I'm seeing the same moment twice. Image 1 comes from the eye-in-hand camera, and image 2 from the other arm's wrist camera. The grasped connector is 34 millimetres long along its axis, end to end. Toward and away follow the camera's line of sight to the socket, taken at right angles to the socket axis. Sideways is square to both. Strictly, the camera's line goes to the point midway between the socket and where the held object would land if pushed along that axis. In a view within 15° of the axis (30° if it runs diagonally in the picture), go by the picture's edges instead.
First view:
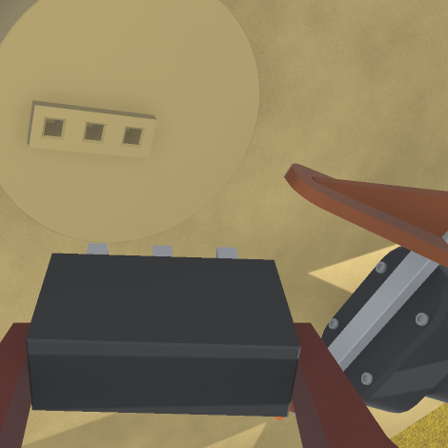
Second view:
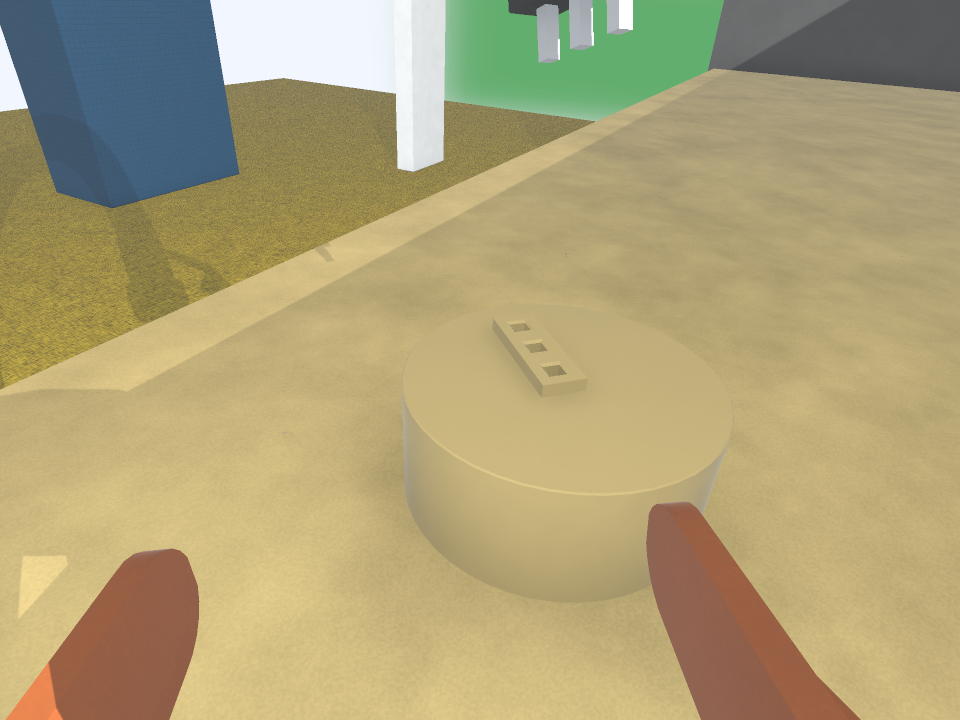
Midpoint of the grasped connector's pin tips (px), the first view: [162, 253]
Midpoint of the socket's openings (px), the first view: [94, 133]
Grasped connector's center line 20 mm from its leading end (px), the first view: [162, 318]
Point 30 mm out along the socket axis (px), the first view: [121, 178]
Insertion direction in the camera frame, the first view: [-0.32, -0.51, 0.80]
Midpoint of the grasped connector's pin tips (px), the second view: [581, 47]
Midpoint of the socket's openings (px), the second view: [536, 345]
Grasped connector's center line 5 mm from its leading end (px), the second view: [581, 22]
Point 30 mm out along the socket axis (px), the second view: [548, 243]
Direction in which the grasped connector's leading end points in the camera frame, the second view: [0.07, 0.97, 0.25]
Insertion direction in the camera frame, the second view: [-0.05, 0.85, 0.53]
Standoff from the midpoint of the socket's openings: 73.3 mm
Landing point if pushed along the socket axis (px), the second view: [545, 334]
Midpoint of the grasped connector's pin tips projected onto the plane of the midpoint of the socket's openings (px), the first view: [80, 114]

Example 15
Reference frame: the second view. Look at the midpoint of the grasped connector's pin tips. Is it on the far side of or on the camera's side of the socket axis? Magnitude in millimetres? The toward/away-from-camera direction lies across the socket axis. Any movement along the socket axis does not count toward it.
6.8 mm to the far side

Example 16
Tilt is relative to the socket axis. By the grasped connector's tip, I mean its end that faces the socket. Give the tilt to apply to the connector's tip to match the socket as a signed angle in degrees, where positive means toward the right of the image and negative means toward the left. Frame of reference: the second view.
-9°

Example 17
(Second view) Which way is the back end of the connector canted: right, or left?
It's canted left.

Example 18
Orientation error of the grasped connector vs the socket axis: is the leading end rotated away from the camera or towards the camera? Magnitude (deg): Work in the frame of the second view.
16° towards

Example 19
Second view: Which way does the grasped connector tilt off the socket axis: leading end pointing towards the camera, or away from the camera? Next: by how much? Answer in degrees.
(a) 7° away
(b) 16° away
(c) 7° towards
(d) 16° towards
d

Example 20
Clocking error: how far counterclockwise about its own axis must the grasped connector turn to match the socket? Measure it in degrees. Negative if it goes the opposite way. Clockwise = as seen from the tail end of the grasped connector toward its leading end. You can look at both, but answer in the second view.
-11

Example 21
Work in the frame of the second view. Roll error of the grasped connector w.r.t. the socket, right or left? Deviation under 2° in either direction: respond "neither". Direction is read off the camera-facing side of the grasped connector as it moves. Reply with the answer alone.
Right
